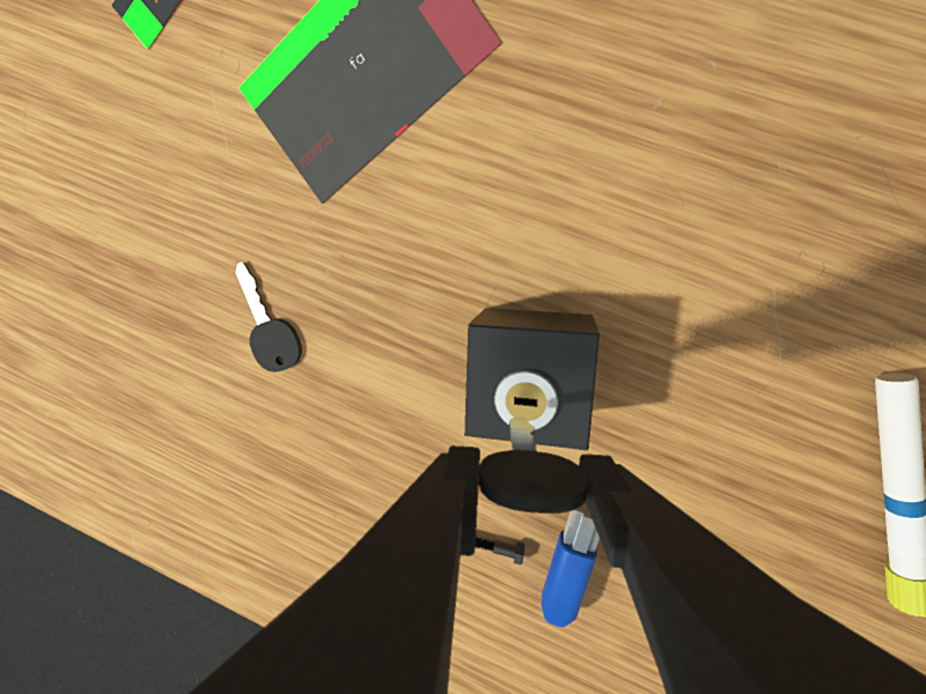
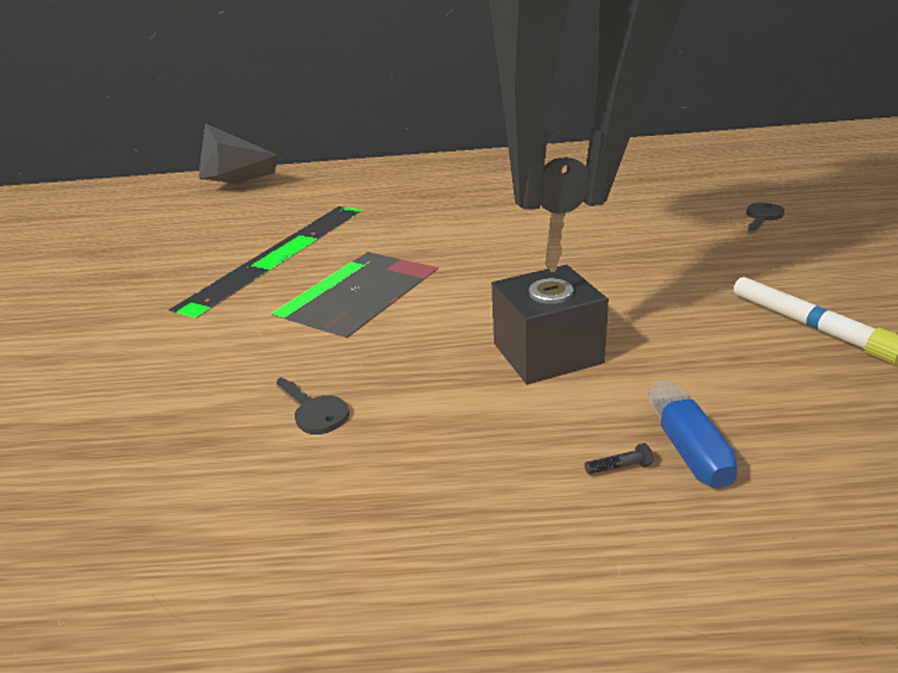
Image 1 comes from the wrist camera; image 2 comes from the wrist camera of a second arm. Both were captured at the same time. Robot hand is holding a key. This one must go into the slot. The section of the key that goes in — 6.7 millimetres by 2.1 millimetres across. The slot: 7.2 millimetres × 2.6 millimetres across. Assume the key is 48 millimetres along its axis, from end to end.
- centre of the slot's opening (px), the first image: (525,401)
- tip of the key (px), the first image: (520,419)
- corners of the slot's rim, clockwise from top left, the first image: (514,396), (537,399), (537,407), (513,404)
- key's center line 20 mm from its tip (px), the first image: (525,447)
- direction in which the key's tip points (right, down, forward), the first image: [0.08, -0.16, 0.98]
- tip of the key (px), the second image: (552,270)
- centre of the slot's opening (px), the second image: (551,288)
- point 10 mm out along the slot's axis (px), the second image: (551,267)
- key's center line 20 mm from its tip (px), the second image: (557,225)
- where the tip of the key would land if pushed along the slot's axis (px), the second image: (552,290)
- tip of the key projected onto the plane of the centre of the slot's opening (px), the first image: (523,408)
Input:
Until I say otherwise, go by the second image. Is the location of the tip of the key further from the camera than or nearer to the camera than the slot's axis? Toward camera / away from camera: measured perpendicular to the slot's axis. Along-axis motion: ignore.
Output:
nearer
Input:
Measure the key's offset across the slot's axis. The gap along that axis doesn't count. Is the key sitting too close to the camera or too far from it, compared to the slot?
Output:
Too close
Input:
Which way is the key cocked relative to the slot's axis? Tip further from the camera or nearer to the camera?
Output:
nearer
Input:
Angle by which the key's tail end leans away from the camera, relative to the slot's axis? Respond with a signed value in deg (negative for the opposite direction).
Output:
7
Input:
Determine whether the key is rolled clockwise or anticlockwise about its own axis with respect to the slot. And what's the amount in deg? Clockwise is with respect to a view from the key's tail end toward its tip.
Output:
0 deg
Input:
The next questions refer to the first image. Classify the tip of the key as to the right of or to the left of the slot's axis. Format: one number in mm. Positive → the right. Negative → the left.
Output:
0
